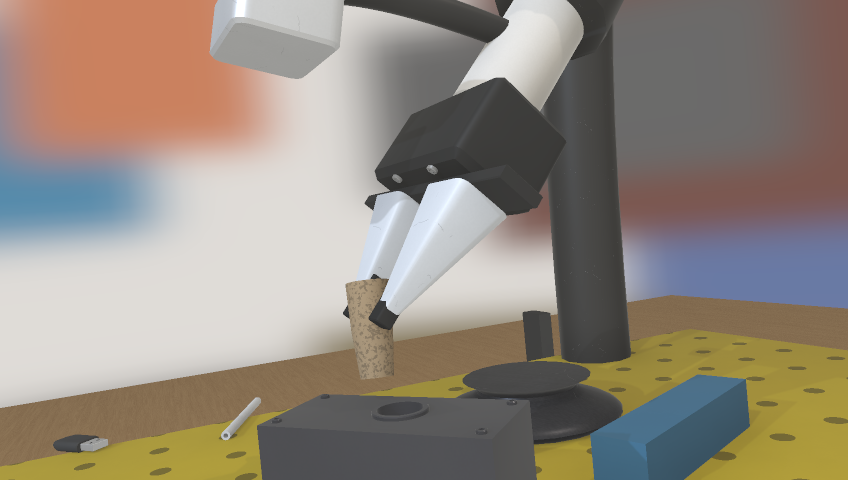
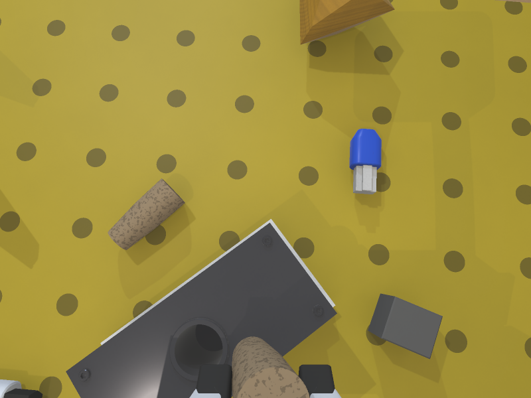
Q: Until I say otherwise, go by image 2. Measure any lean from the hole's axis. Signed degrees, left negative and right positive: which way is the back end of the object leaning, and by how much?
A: +10°
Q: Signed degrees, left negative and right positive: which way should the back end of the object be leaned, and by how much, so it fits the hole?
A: -10°
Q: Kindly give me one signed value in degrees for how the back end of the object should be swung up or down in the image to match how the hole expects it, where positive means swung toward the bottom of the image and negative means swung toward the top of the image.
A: -4°
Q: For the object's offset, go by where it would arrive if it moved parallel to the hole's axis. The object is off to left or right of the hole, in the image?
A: Right
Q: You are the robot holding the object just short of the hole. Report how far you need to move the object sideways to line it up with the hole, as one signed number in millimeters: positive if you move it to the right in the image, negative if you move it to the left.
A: -21.1 mm
